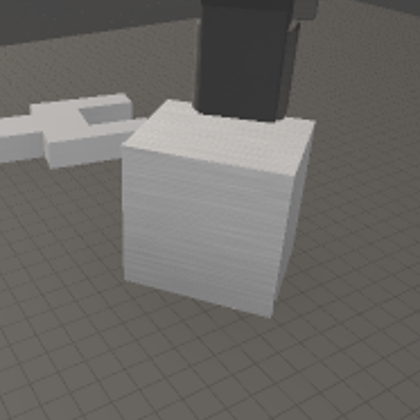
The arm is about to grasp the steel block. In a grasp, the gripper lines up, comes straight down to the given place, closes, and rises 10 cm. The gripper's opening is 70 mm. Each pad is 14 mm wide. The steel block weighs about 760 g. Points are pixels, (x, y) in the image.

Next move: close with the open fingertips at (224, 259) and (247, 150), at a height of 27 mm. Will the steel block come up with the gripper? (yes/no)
yes
